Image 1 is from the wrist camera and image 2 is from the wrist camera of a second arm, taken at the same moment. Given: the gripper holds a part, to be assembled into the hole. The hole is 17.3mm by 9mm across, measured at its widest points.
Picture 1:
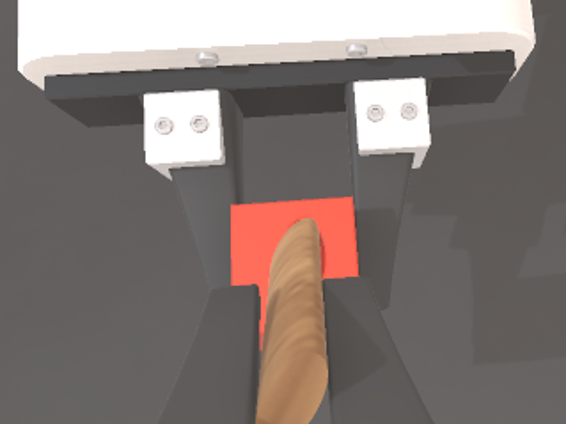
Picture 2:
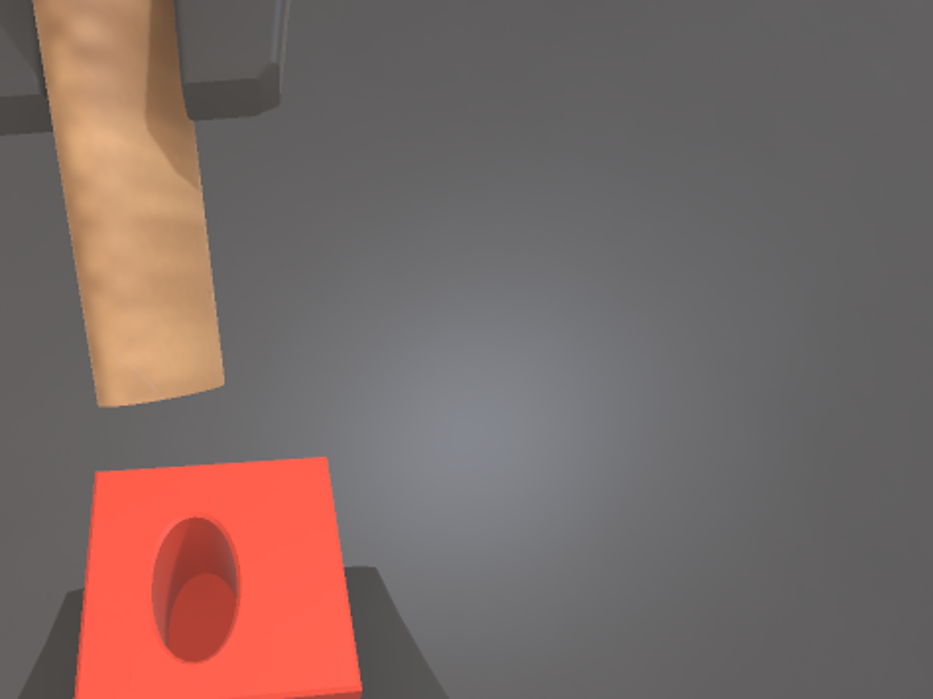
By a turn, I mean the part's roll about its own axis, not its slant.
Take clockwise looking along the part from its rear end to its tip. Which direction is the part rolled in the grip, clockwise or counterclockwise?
clockwise
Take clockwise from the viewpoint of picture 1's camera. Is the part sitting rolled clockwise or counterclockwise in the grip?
clockwise
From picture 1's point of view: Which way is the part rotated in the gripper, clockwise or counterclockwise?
clockwise
